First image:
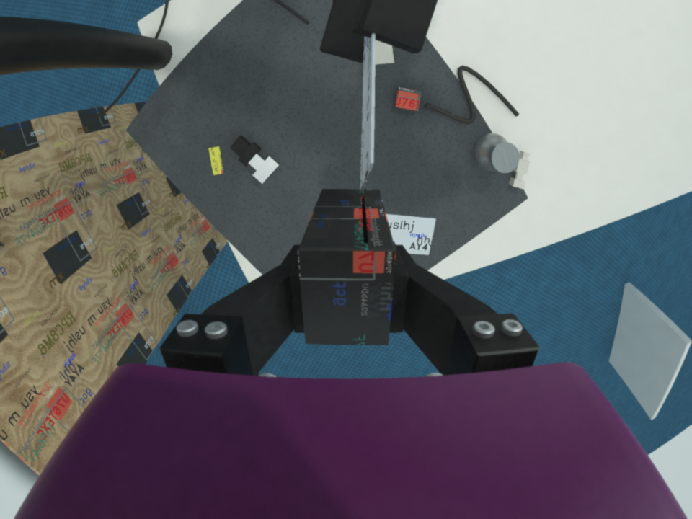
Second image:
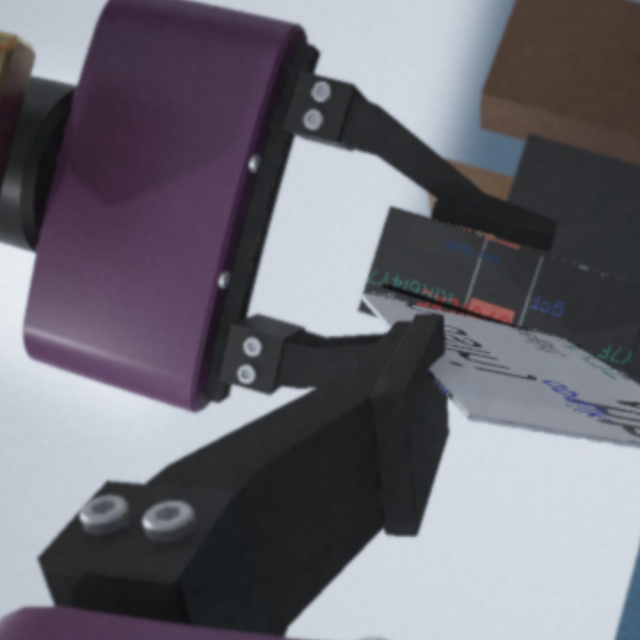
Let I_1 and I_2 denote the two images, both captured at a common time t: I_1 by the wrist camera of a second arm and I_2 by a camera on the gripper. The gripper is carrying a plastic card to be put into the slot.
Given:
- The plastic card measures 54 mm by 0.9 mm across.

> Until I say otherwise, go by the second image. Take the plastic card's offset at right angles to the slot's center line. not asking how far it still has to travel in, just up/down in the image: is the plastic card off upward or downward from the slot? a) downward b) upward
b
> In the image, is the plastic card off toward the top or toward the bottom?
Top
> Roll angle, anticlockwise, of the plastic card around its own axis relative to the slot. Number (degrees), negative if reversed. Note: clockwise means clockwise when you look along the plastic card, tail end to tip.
2
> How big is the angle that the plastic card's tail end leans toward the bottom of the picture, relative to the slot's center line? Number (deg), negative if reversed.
9
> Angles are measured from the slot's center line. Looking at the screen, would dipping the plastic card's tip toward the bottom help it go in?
Yes
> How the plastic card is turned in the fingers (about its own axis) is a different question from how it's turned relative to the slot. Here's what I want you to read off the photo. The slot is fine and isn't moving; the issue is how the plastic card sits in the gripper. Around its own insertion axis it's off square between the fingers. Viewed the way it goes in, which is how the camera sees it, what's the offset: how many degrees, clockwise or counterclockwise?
17 degrees clockwise
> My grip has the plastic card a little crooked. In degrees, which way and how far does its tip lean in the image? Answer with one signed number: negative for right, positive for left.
22°
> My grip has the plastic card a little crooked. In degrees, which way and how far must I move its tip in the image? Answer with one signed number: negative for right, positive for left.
-22°
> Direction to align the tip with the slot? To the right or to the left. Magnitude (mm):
2.6 mm right
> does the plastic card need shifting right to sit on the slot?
yes
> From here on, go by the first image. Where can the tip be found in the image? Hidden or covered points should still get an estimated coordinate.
(365, 181)
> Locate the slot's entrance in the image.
(364, 214)
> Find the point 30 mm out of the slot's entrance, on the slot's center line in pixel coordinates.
(365, 135)
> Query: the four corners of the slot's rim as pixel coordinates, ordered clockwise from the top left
(361, 196), (364, 196), (368, 242), (363, 241)
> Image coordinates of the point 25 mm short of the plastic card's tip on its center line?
(366, 116)
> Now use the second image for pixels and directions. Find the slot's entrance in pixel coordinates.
(481, 316)
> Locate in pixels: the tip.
(466, 318)
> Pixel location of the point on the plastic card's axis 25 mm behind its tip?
(500, 344)
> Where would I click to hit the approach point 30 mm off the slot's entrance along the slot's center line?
(471, 327)
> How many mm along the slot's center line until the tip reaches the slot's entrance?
13.7 mm
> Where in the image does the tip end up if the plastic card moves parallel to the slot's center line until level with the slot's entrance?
(470, 313)
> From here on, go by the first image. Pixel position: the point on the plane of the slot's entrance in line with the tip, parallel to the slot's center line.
(364, 217)
